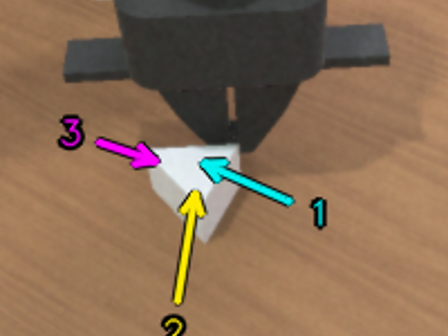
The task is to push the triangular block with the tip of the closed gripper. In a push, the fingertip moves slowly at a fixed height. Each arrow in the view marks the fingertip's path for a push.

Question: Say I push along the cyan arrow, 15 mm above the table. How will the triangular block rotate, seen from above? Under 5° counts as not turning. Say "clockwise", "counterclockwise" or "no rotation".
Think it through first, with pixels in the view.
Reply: The push goes from (289, 201) to (204, 163).
In the view, it goes mostly left.
The center of mass is at (197, 185).
The push's line passes above the center of mass.
Pushing left, above the center of mass, turns it counterclockwise.
Answer: counterclockwise
